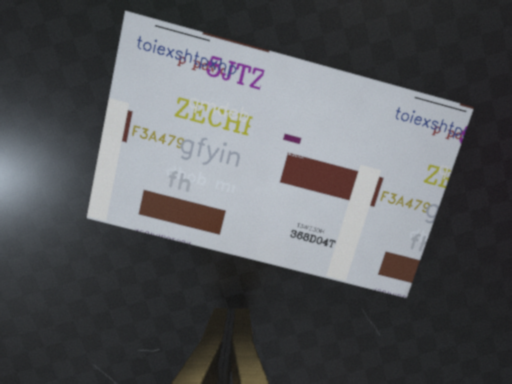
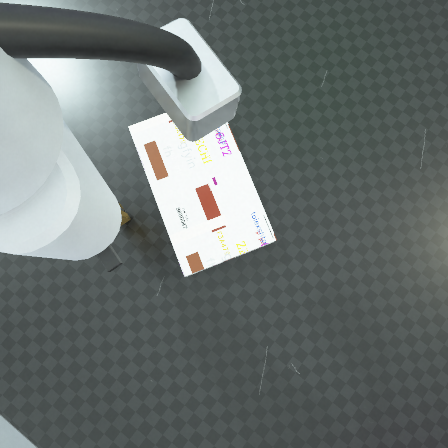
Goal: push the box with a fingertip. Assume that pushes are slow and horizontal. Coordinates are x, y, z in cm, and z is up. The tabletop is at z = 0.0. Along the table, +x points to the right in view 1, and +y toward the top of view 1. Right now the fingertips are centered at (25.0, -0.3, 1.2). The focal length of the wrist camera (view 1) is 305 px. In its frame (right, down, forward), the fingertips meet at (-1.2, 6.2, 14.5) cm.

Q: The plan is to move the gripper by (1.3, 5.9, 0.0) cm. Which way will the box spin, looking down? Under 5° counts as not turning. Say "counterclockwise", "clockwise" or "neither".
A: neither
